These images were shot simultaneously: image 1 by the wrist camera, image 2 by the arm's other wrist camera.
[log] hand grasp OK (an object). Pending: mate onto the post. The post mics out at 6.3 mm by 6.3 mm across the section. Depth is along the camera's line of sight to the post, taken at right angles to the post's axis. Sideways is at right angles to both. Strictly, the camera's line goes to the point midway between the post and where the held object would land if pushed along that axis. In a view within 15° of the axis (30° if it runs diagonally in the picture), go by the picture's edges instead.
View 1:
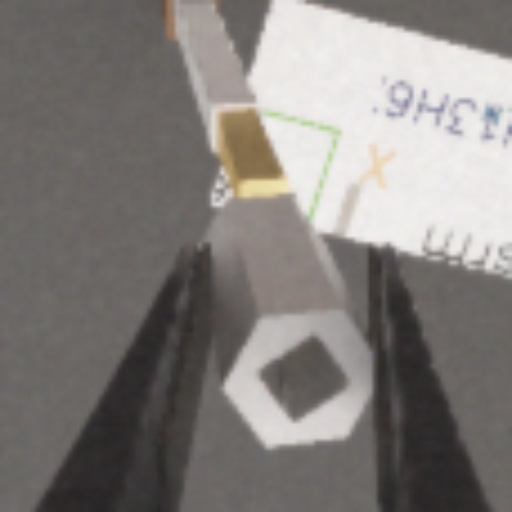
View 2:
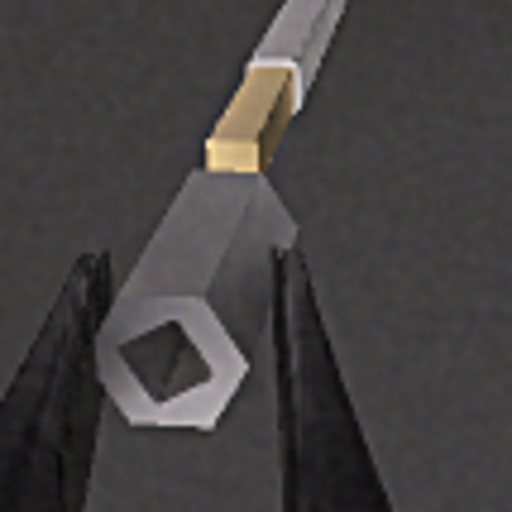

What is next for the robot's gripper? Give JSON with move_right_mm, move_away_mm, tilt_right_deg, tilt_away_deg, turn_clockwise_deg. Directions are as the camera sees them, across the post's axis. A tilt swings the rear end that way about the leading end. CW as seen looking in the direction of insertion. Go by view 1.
{"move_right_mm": 2.4, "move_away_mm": 1.6, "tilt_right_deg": 0, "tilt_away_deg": 0, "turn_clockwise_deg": 31}
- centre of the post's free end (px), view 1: (265, 202)
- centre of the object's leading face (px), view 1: (260, 248)
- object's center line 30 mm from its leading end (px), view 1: (300, 368)
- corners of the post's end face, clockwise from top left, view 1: (239, 181), (288, 177), (289, 223), (241, 227)
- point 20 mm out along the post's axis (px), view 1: (287, 262)
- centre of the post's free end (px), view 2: (232, 165)
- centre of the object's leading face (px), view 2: (230, 225)
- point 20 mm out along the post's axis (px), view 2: (200, 227)
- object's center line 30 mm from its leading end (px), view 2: (170, 351)
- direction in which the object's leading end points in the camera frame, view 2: [0.18, -0.29, 0.94]
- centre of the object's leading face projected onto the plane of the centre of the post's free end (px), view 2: (255, 172)
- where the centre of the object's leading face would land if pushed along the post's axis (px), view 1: (243, 198)
